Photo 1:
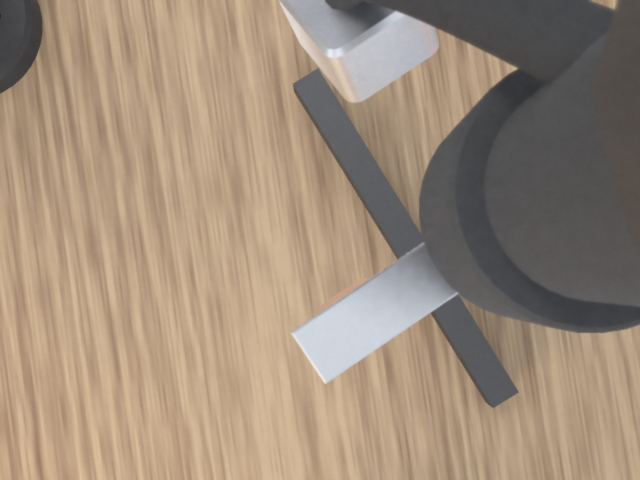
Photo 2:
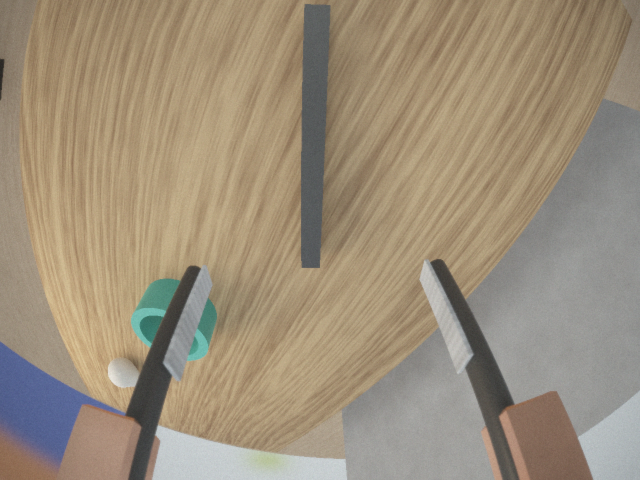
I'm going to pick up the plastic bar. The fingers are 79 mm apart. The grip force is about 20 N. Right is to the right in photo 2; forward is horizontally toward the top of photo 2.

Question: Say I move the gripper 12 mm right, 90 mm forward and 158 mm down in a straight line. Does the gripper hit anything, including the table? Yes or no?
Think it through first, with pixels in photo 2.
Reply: Path of the gripper's tip: [315, 273] to [328, 43]
Height above the table: 151 mm to -7 mm
After 175 mm, a finger hits the table at [381, 54].
Answer: Yes
